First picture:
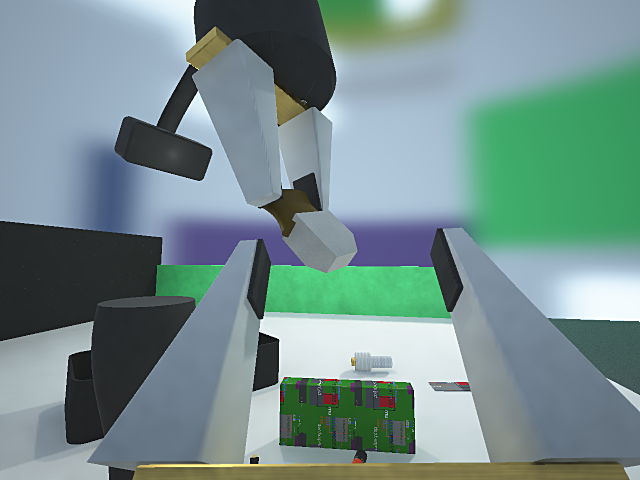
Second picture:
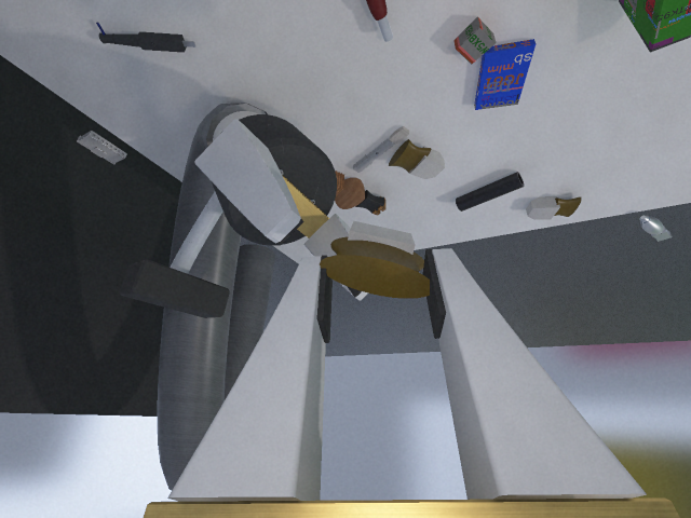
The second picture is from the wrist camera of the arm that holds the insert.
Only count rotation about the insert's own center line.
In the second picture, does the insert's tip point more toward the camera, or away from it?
away

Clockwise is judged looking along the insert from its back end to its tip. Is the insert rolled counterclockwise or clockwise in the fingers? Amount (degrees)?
clockwise, 16°

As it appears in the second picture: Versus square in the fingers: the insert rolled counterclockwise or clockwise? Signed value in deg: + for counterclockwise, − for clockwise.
-16

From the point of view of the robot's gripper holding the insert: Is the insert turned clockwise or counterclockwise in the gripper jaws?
clockwise
